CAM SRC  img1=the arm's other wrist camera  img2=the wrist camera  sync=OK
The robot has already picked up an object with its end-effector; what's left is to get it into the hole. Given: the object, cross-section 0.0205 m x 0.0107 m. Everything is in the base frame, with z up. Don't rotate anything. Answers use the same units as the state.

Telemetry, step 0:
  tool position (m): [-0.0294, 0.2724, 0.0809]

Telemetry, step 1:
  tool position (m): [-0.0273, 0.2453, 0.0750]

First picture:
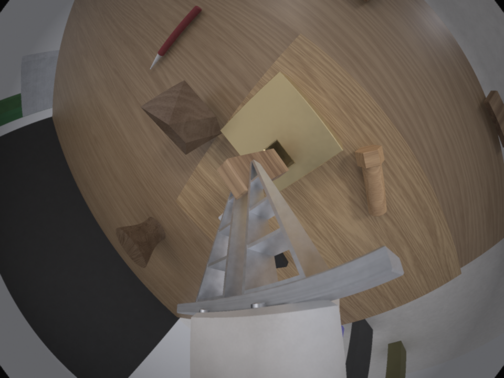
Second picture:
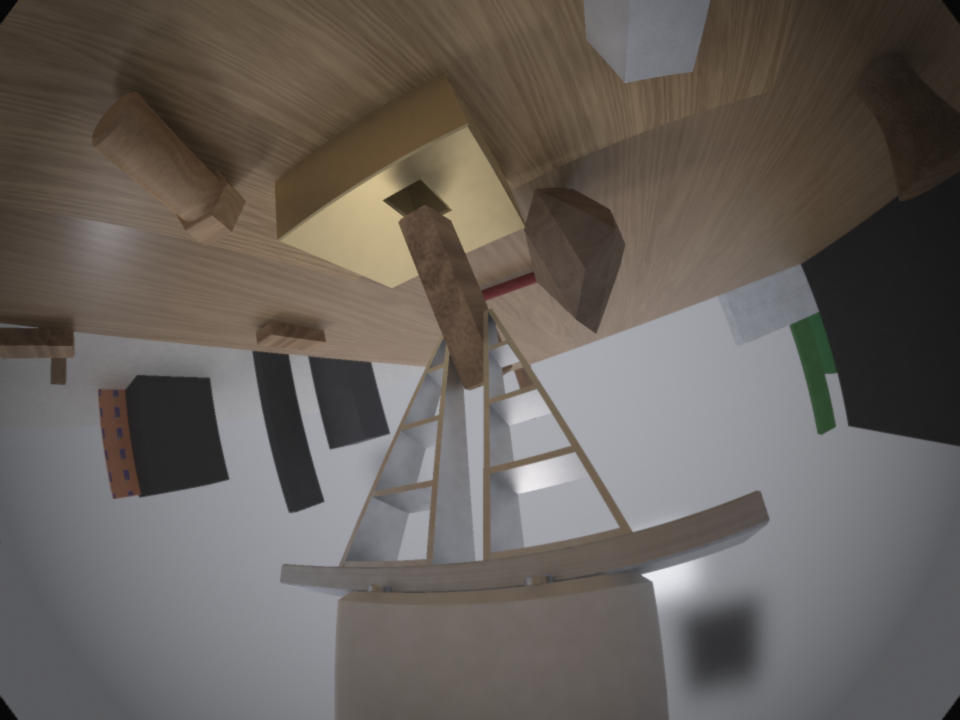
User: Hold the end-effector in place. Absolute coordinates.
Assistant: [-0.0273, 0.2453, 0.0750]
